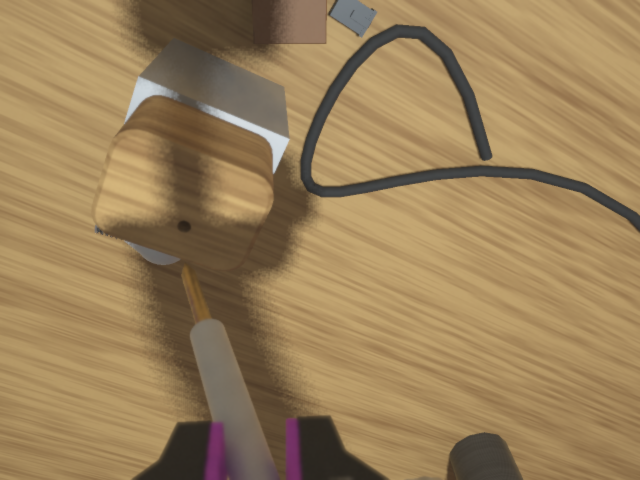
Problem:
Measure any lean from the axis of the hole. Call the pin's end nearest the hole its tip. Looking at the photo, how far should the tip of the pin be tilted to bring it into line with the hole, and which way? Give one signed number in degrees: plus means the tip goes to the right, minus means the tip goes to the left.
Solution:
16°

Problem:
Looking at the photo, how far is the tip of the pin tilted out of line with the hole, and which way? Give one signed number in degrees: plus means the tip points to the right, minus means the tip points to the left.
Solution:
-16°

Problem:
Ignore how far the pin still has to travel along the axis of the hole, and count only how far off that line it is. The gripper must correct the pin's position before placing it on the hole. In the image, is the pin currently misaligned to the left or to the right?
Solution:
To the right
